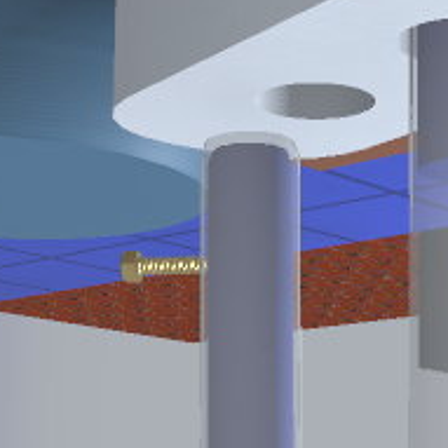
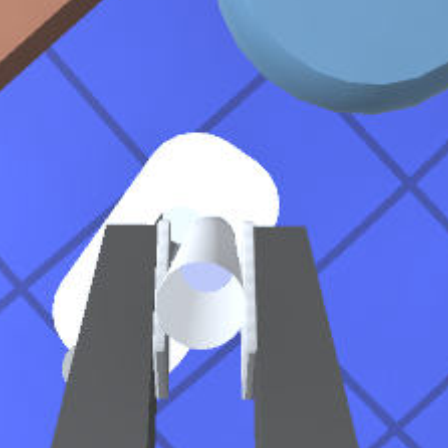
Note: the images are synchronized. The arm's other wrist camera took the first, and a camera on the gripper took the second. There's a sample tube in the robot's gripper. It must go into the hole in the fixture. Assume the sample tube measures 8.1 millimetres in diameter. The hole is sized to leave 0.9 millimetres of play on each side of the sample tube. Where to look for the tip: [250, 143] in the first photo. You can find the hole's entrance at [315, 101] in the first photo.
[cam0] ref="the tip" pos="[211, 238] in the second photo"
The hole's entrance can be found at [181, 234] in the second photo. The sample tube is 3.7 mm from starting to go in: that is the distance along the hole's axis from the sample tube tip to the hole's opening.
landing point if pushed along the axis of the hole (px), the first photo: [250, 99]
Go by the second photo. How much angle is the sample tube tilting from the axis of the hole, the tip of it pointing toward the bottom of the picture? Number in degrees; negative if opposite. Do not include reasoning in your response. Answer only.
0
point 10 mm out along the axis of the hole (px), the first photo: [314, 220]
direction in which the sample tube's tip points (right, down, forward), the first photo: [-0.01, -0.99, 0.13]
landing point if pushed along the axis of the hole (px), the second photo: [211, 236]
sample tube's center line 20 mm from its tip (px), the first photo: [250, 386]
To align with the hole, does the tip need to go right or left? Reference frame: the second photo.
left
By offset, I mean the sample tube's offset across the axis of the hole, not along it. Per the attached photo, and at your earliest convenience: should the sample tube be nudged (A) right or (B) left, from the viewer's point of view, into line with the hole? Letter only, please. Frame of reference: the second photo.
B
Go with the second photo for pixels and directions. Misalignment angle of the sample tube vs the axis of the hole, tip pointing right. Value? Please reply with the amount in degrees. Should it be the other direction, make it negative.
1
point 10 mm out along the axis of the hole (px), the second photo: [179, 238]
